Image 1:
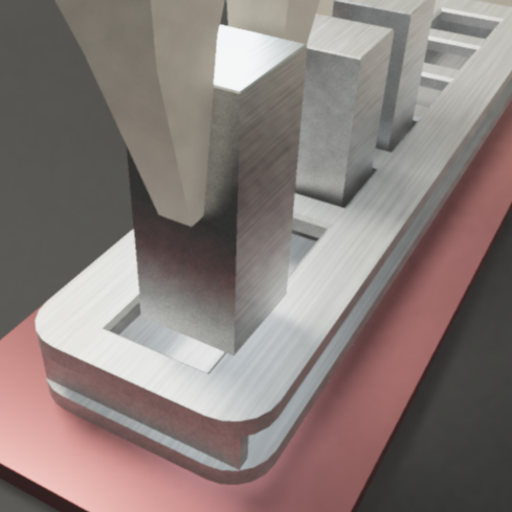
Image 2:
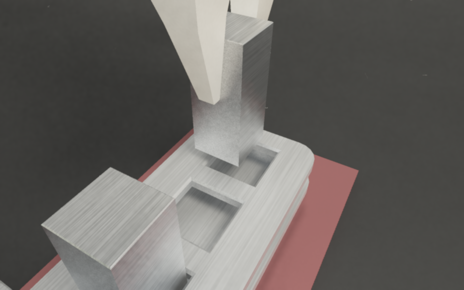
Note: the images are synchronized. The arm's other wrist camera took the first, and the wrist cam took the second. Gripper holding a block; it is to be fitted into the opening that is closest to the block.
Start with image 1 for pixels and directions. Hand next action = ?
Shift the block 5.0 mm to the left and 3.2 mm further from the camera. Then slide it straight in.
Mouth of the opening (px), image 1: (188, 314)
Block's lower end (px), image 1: (215, 306)
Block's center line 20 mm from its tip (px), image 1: (215, 213)
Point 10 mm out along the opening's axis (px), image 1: (186, 272)
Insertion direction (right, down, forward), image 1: [-0.01, 0.76, 0.65]
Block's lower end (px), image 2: (229, 143)
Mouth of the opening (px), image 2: (242, 157)
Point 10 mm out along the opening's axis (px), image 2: (243, 137)
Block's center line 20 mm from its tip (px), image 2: (229, 100)
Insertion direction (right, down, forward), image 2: [-0.01, 0.76, 0.65]
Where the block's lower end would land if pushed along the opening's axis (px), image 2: (229, 152)
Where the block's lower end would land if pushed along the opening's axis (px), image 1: (215, 325)
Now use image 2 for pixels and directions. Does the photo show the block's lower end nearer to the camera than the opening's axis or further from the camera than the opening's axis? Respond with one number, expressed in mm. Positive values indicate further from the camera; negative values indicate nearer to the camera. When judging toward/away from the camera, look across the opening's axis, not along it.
+2.8
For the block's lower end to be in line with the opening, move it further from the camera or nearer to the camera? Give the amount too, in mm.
2.8 mm nearer
